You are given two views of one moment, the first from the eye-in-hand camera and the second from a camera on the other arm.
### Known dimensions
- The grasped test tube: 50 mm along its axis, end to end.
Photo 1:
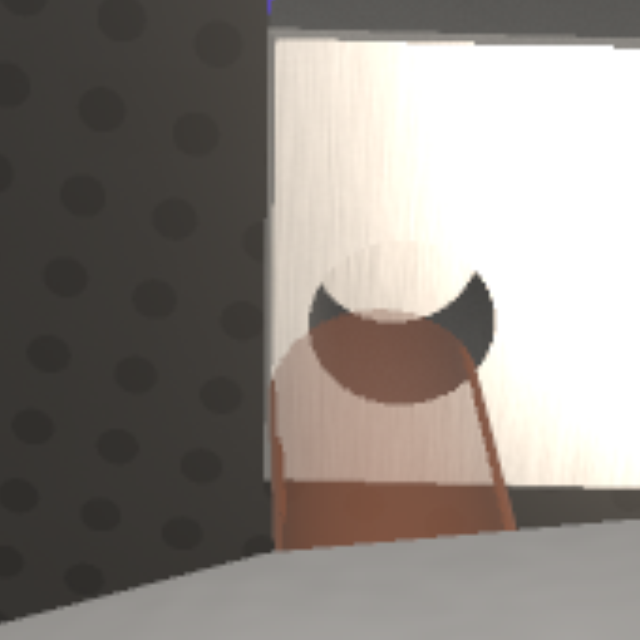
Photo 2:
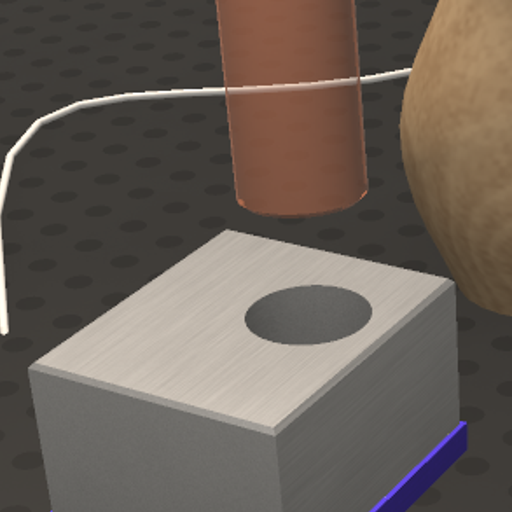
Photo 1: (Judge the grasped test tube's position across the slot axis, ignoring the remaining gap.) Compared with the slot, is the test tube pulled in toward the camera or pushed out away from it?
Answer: Pulled in
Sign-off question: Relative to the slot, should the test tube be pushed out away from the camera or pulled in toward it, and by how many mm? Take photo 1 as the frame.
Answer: Out away from the camera, 6 mm
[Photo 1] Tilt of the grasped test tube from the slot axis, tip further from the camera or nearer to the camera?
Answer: Nearer
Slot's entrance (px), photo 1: (401, 325)
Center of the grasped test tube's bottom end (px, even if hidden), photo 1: (373, 393)
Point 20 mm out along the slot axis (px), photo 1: (409, 409)
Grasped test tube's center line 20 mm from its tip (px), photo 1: (391, 515)
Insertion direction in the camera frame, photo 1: [0.01, -0.47, 0.88]
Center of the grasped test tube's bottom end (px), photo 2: (302, 198)
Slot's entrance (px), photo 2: (308, 314)
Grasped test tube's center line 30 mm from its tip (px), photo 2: (287, 21)
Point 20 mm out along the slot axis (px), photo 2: (300, 212)
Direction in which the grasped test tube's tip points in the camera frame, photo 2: [0.05, 0.89, 0.45]
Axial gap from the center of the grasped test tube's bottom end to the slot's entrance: 26 mm
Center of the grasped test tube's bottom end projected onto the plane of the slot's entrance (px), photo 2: (313, 331)
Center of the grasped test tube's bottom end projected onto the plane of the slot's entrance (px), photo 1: (368, 286)
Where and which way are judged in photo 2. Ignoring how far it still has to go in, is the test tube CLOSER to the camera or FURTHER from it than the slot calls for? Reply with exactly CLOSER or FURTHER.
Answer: CLOSER
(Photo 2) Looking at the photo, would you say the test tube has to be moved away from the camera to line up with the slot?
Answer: Yes
